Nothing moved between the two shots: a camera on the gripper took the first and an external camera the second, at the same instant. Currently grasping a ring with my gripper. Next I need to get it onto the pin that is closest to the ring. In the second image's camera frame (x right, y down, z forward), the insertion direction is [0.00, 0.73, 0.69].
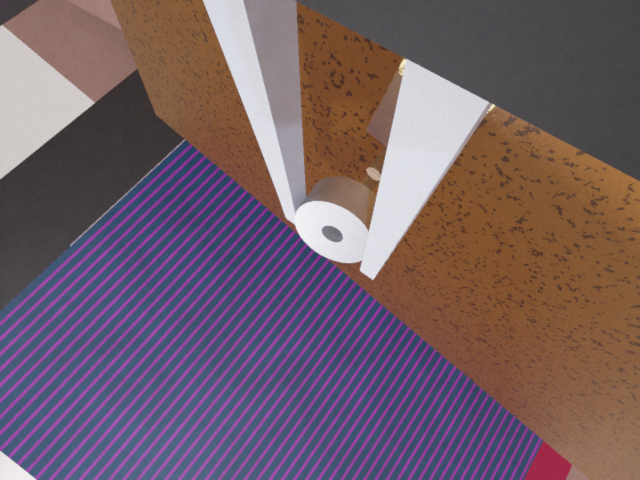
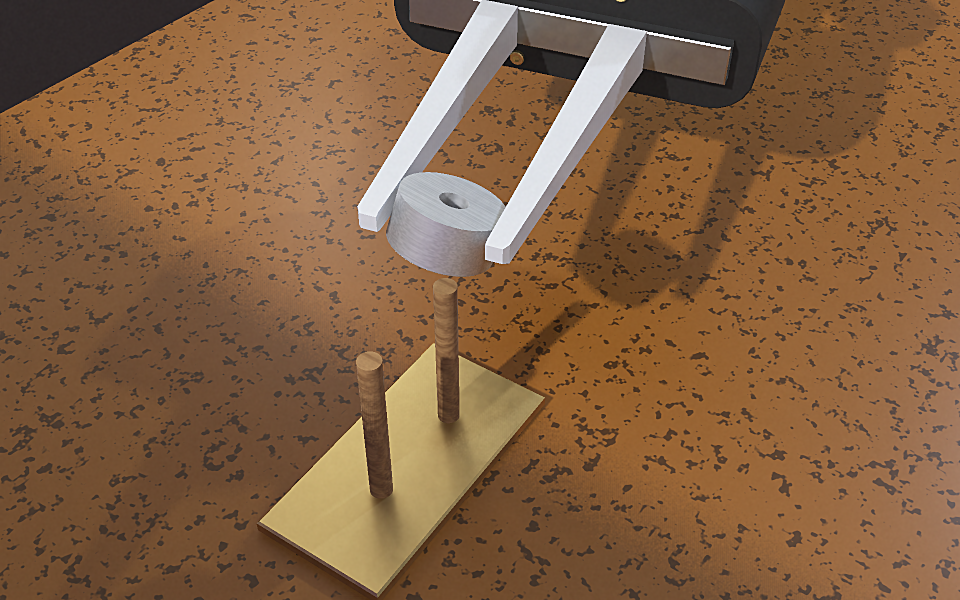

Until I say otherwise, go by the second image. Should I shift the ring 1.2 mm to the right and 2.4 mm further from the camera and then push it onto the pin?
Not yet. Swing the ring's back end 17.2 degrees to the left and 11.1 degrees nearer to the camera, pivoting on its leading end. Then make that move, and push it straight on.
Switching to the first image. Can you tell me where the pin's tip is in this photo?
x=374, y=174
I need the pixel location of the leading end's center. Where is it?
x=347, y=208
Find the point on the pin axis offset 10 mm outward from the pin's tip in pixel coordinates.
x=359, y=191
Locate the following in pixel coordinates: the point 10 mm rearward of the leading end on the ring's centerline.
x=337, y=225
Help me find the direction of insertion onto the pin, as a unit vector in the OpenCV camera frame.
[0.61, -0.74, 0.29]
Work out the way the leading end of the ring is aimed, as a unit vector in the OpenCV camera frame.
[0.42, -0.69, 0.59]
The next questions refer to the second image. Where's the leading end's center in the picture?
x=439, y=246
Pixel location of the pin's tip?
x=445, y=286
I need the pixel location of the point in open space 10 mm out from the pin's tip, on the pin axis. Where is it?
x=444, y=260
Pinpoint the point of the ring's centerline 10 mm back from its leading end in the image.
x=449, y=215
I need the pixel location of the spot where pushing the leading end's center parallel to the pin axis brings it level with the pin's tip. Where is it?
x=441, y=292
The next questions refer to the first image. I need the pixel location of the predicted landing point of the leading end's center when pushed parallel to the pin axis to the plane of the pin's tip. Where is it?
x=372, y=177
